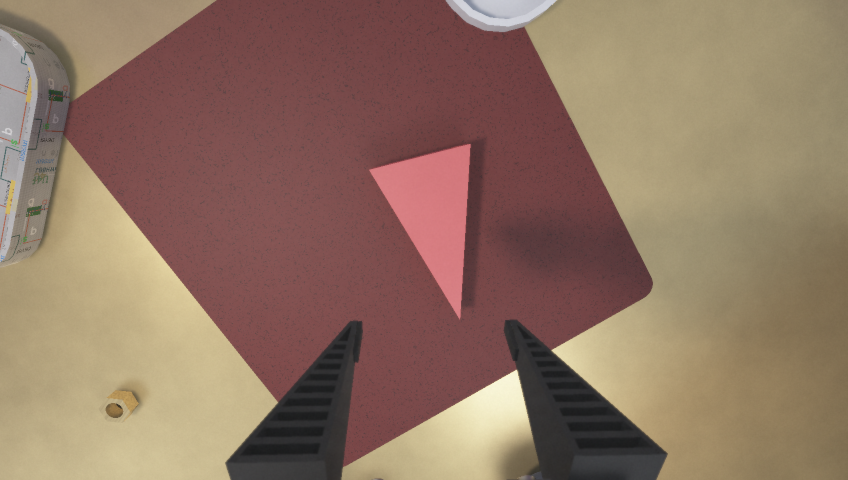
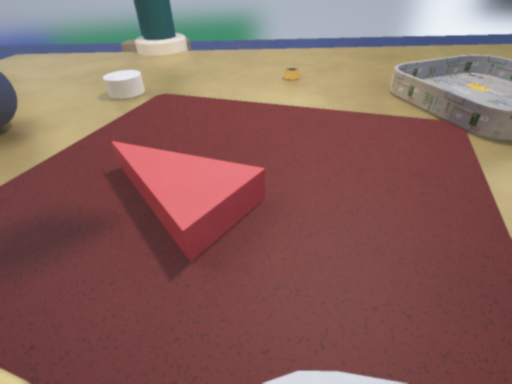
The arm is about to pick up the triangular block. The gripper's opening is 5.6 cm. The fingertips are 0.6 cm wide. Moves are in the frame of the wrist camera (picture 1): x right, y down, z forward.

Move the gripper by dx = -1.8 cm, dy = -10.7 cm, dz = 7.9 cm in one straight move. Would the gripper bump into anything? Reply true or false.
false

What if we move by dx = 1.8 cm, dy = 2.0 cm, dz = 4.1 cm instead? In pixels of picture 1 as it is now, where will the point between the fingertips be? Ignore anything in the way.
(468, 349)

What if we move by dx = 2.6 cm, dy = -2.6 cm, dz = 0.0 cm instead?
(500, 259)

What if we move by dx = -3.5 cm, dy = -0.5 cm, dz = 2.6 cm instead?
(356, 303)

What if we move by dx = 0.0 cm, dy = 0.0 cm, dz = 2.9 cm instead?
(432, 312)

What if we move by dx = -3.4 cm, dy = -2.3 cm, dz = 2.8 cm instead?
(358, 263)

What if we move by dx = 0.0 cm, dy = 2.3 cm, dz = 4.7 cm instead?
(431, 352)

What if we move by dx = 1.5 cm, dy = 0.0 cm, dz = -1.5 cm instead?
(475, 334)
